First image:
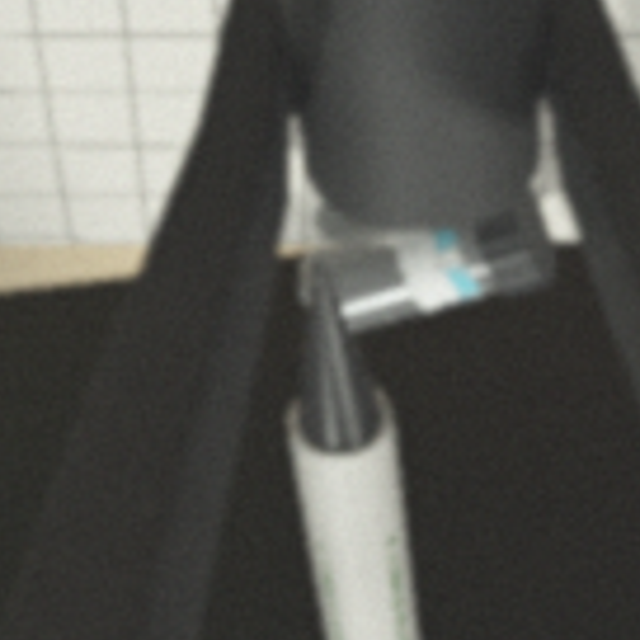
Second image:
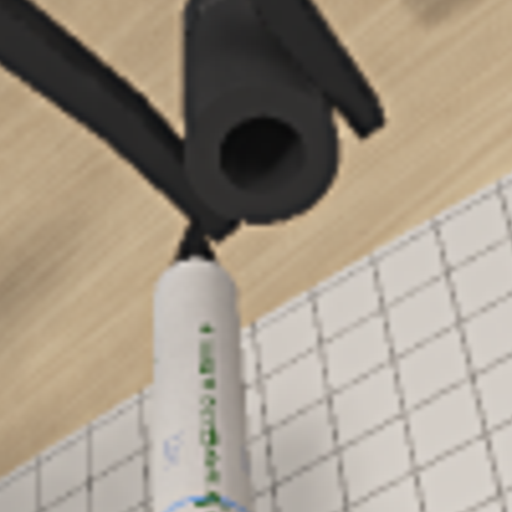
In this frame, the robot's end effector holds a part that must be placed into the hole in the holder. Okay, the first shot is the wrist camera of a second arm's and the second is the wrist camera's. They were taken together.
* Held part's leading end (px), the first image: (319, 265)
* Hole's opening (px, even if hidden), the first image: (421, 148)
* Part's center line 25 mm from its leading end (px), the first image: (342, 434)
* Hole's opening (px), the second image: (262, 155)
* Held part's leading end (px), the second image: (193, 218)
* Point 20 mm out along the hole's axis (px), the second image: (269, 216)
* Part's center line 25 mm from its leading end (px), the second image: (196, 306)
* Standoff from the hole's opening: 11.4 mm
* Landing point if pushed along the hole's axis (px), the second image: (192, 184)
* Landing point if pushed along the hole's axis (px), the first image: (307, 175)

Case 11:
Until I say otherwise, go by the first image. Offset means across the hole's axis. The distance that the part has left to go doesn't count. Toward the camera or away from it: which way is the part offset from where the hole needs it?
Toward

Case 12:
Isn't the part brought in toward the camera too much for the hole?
Yes

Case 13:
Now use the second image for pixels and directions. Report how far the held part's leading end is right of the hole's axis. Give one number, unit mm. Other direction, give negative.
-9.9

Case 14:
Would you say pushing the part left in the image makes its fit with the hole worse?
Yes
